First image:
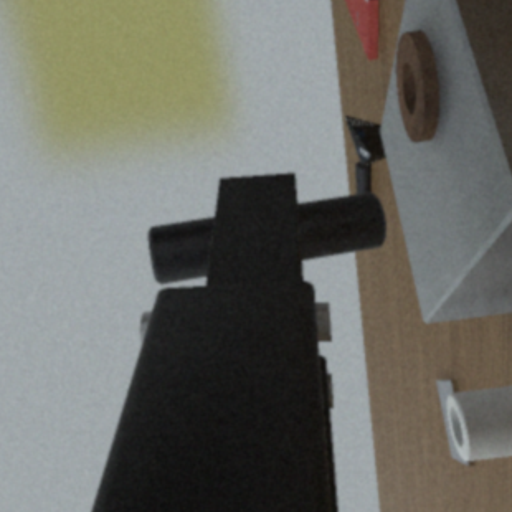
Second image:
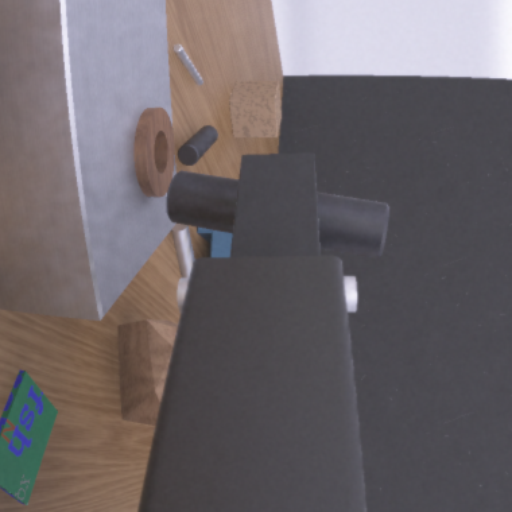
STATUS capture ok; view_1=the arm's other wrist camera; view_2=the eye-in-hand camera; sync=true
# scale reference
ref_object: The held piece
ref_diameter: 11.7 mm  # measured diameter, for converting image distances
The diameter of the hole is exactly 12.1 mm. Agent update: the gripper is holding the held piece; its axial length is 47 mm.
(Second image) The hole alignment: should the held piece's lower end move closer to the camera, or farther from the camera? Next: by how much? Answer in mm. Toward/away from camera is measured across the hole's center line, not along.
Farther, 30.1 mm
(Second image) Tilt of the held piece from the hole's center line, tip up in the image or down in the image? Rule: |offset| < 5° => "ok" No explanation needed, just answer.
Up
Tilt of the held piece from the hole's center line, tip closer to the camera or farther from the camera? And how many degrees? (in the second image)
Farther, 2°
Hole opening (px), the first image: (408, 88)
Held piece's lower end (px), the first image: (377, 219)
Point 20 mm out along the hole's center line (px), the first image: (323, 101)
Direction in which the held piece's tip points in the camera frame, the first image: [0.98, -0.16, 0.11]
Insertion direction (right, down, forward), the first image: [0.99, -0.14, -0.05]
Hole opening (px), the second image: (161, 152)
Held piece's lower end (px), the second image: (174, 196)
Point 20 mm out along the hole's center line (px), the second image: (230, 151)
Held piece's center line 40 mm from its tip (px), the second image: (354, 226)
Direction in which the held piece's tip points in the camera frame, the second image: [-0.98, -0.16, 0.16]
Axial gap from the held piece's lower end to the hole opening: 13.5 mm
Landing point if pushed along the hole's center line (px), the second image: (118, 195)
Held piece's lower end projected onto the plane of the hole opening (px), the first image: (443, 210)
